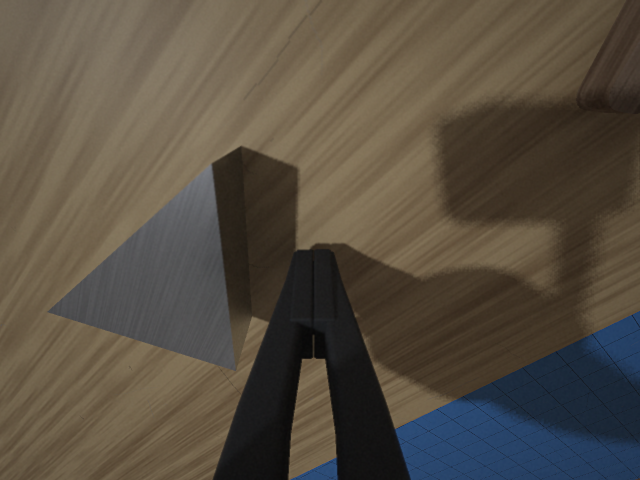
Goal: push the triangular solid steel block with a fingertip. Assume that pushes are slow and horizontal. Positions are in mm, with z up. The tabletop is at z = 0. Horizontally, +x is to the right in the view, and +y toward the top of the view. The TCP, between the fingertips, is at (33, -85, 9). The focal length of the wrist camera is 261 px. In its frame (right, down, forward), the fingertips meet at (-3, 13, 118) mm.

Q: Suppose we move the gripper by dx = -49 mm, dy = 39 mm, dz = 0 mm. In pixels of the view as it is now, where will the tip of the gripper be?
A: (184, 184)

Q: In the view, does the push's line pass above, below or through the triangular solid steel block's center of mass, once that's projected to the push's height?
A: Above it

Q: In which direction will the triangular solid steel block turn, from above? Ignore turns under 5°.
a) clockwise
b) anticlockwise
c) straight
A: b

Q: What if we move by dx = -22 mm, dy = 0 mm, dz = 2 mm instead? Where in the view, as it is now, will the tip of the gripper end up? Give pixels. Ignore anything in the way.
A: (263, 272)

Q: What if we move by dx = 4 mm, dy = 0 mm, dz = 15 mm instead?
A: (322, 289)
